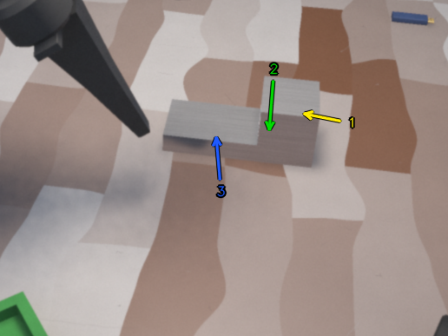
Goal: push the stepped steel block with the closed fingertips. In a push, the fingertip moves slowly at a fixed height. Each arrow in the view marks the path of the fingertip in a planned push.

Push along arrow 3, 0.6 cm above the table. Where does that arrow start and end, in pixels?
From (219, 179) to (216, 137)

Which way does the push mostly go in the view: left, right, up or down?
up

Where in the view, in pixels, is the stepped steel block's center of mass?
(259, 124)

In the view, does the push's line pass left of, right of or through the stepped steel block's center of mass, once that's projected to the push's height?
Left of it

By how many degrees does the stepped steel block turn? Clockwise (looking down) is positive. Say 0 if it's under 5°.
20
